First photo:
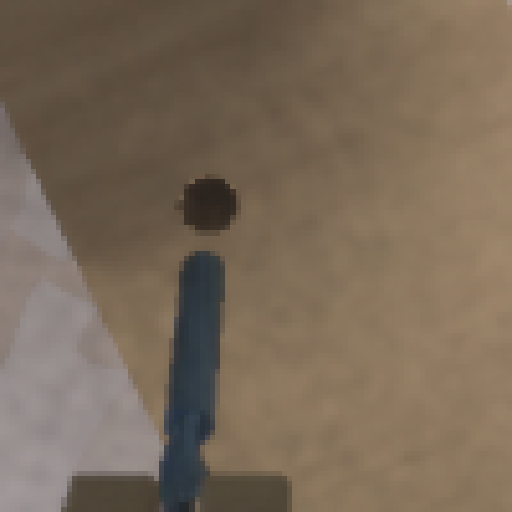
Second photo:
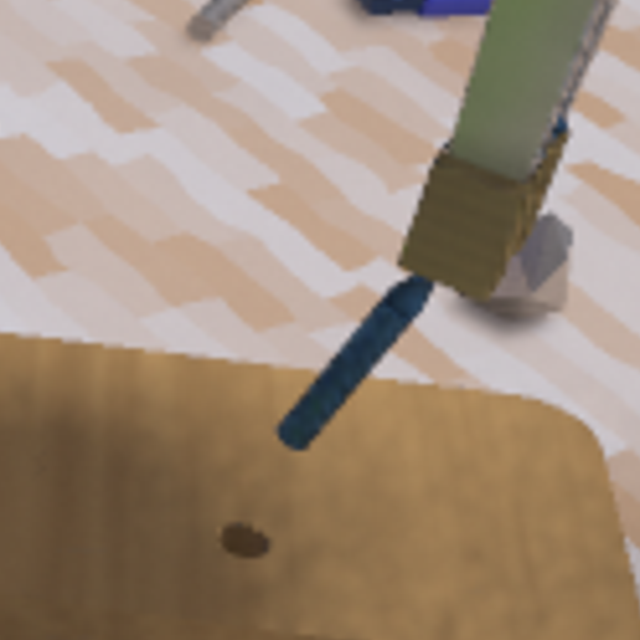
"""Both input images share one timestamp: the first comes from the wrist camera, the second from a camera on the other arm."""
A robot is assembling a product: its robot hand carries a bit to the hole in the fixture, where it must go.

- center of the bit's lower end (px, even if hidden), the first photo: (203, 267)
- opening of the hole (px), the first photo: (208, 206)
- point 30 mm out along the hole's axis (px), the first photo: (189, 268)
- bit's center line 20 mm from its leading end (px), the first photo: (192, 383)
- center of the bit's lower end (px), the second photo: (290, 438)
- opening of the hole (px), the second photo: (244, 540)
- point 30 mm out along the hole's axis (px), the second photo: (285, 366)
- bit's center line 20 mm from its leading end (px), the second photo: (370, 341)
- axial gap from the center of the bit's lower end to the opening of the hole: 18.8 mm
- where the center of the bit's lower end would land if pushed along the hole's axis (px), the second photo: (264, 545)
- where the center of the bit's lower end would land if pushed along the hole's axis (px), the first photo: (214, 228)
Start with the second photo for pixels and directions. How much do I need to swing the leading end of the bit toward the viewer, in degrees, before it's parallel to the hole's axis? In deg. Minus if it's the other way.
4
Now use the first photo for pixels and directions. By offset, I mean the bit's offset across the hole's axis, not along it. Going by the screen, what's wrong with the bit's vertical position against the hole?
It's low
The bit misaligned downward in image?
Yes
